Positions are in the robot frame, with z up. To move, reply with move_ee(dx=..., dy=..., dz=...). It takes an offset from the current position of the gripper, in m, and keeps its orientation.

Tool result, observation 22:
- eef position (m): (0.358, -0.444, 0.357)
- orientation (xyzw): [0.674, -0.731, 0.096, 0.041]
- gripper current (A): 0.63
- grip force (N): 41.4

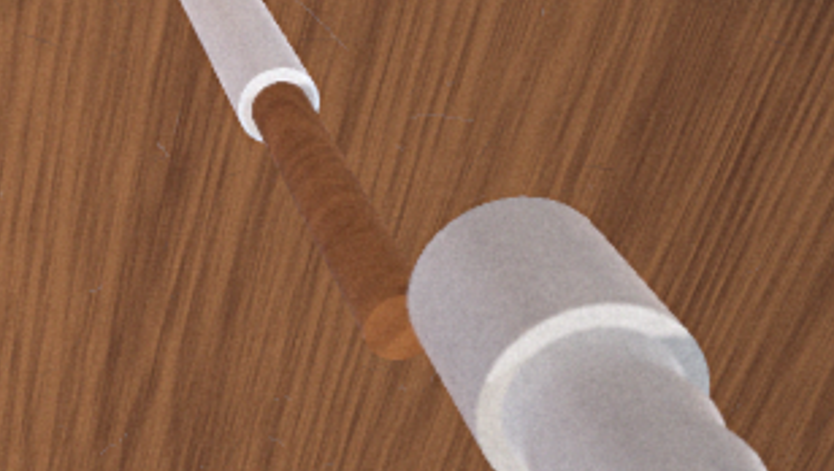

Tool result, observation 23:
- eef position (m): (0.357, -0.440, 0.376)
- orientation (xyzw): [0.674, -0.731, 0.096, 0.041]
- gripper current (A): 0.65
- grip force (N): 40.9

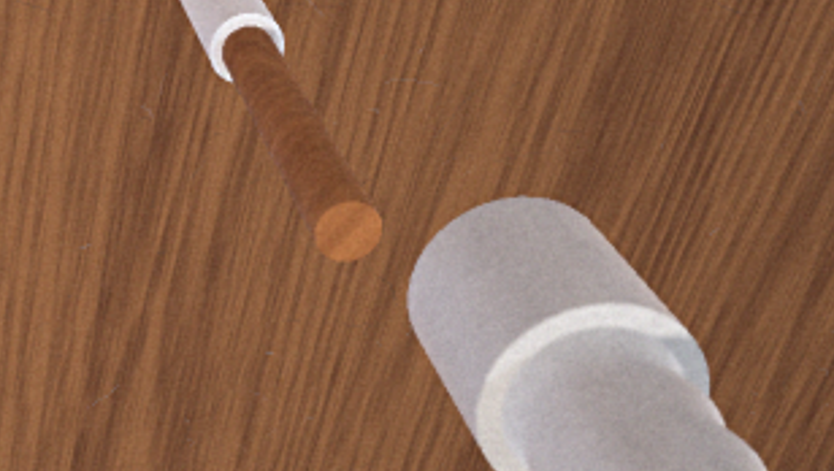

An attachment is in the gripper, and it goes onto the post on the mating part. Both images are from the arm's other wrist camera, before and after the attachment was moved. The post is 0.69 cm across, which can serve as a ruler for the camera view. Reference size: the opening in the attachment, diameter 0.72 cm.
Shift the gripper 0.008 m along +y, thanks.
move_ee(dx=0.000, dy=0.008, dz=0.000)
